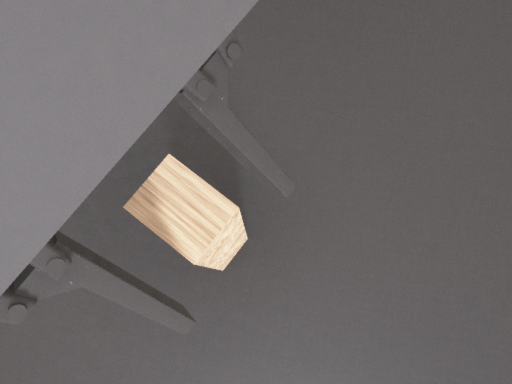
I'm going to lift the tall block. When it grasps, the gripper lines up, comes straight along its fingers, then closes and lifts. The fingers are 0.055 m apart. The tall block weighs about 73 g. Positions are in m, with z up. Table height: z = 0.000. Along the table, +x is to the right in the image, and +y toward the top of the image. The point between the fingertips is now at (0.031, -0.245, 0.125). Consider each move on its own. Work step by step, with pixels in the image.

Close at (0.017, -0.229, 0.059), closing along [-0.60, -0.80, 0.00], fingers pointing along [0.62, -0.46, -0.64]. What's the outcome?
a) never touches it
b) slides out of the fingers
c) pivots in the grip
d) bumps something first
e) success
Open fingertips: (184, 271) and (246, 191)
Their height above the table: 0.059 m
Way in: clear.
The fingers overlap it by 0.038 m from their tips.
Width at the pads: 0.027 m
Once gripped, the pads press on it head-on.
Weight: about 73 g
Center of mass: (202, 227)
The pads can hold that.
Answer: e

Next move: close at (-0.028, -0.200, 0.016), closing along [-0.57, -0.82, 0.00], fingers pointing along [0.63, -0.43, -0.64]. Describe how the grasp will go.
Open fingertips: (131, 228) and (181, 162)
Their height above the table: 0.016 m
Way in: clear.
Between the pads: nothing. They close 0.032 m short of it.
Answer: The fingers miss it, and close on air.

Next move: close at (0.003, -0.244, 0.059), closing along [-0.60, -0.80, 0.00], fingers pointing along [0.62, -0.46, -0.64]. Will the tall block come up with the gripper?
Open fingertips: (157, 300) and (220, 217)
Their height above the table: 0.059 m
Way in: a finger hits the tall block at (181, 182).
Answer: No

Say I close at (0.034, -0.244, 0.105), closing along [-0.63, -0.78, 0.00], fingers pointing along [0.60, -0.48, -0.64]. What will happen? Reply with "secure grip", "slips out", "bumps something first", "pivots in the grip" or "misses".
Open fingertips: (202, 303) and (283, 202)
Their height above the table: 0.105 m
Way in: clear.
The fingers overlap it by 0.037 m from their tips.
Width at the pads: 0.027 m
Once gripped, the pads press on it head-on.
Weight: about 73 g
Center of mass: (202, 227)
The pads can hold that.
Answer: secure grip

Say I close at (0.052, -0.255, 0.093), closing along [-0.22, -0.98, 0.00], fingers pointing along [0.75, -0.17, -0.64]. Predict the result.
Open fingertips: (271, 342) and (295, 219)
Their height above the table: 0.093 m
Way in: a finger hits the tall block at (187, 182).
Answer: A finger hits the tall block on the way in.
